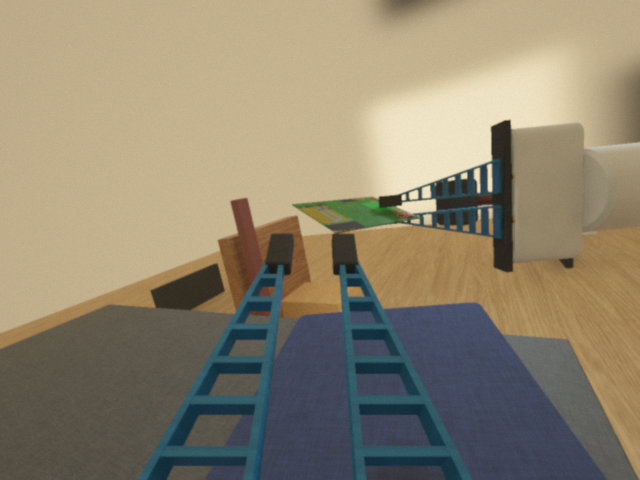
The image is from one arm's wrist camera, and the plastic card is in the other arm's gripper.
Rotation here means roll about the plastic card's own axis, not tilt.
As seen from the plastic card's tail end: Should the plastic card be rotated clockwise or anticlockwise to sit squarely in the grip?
Clockwise
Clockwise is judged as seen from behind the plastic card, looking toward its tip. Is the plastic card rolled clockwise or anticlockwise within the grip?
Anticlockwise
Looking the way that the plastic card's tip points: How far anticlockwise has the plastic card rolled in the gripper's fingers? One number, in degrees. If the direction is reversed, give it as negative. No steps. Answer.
22
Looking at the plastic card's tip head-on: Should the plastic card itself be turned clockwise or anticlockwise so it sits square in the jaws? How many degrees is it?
Anticlockwise, 22 degrees
